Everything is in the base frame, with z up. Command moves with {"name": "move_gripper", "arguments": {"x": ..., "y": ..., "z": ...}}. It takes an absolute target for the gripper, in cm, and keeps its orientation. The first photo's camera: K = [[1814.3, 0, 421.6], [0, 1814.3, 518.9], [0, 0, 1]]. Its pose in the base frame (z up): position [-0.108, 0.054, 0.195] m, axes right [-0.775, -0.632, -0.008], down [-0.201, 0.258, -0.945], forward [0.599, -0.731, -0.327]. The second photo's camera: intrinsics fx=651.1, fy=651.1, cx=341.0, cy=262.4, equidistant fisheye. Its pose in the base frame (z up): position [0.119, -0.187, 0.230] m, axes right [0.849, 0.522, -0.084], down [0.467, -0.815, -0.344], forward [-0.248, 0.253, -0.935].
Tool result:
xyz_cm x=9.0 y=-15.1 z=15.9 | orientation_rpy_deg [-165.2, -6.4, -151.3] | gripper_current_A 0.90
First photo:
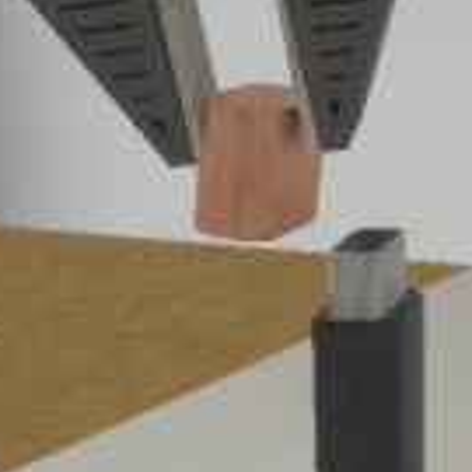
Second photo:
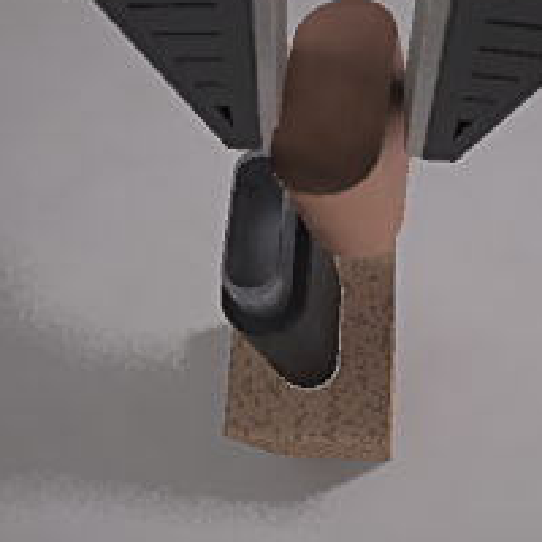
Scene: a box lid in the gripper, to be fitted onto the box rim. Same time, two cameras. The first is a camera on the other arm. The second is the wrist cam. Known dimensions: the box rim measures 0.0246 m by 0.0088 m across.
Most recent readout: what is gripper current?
0.90 A
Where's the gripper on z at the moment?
15.9 cm
